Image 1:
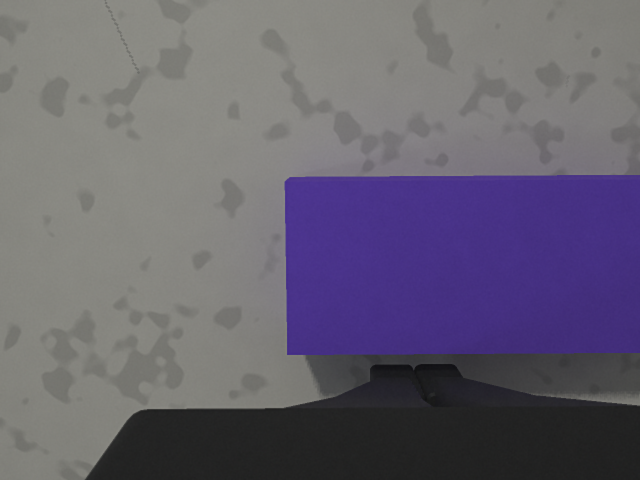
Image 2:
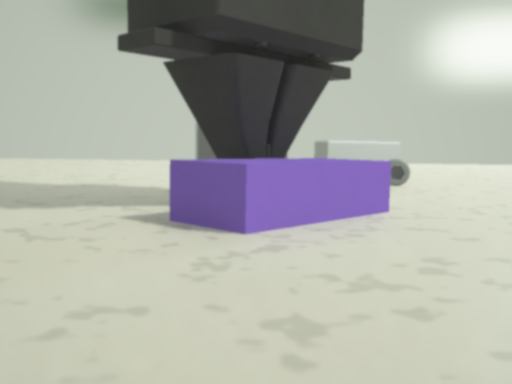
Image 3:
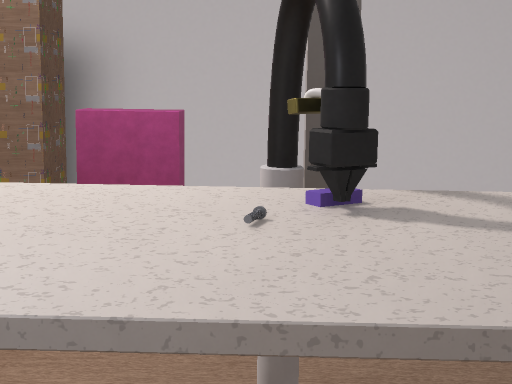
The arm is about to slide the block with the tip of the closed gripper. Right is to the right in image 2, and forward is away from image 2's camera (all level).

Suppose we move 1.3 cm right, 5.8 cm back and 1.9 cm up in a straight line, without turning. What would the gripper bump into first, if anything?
The block
